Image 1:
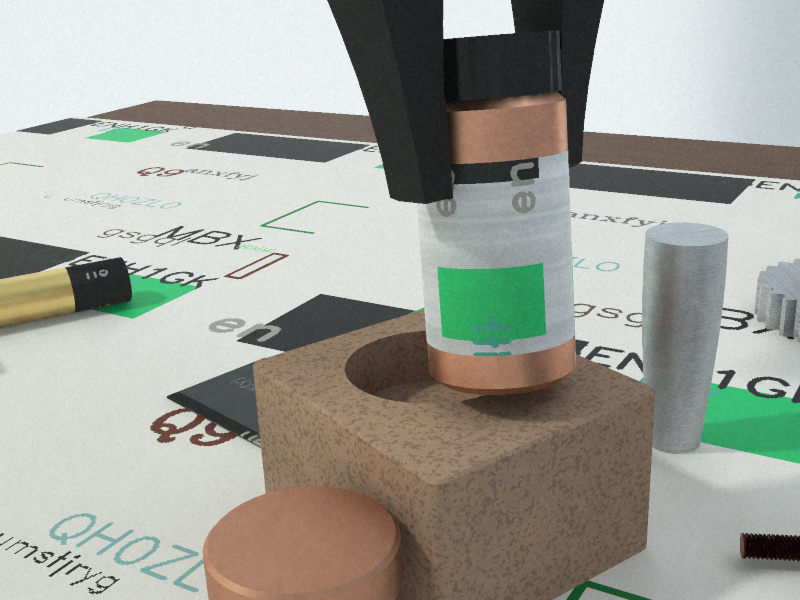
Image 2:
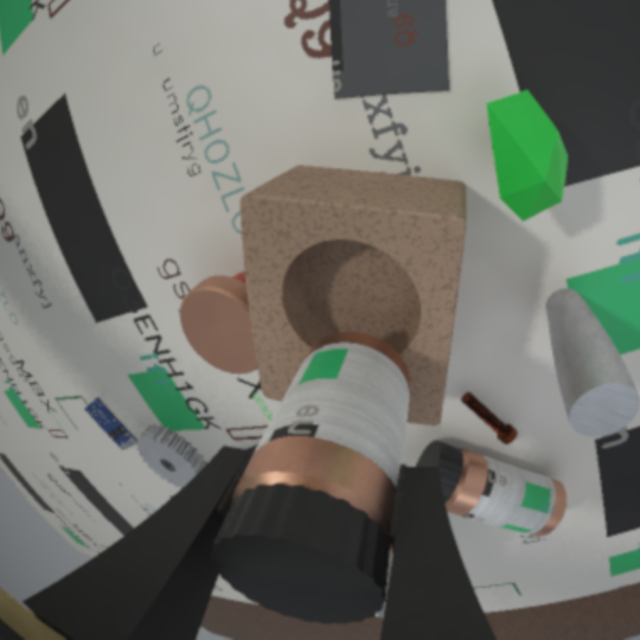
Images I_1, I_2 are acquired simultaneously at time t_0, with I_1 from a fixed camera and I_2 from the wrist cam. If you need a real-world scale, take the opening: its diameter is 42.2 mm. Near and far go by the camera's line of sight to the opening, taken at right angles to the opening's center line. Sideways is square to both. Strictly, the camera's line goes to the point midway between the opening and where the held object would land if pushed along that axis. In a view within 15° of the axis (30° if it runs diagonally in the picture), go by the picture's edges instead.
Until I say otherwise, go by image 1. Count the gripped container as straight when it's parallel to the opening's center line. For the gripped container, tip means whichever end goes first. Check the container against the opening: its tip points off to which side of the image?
Right

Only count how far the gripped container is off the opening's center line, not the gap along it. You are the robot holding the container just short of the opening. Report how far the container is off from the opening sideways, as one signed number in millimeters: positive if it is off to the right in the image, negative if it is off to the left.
+16.3 mm

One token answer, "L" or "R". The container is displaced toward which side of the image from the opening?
R

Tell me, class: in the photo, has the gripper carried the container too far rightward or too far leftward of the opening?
It has carried it too far rightward.

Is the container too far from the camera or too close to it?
Too close to the camera, by 14.9 mm.

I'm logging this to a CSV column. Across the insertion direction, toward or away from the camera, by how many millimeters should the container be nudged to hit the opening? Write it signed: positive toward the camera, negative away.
-14.9

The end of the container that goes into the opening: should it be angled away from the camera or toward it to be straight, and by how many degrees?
Away from the camera, 7°
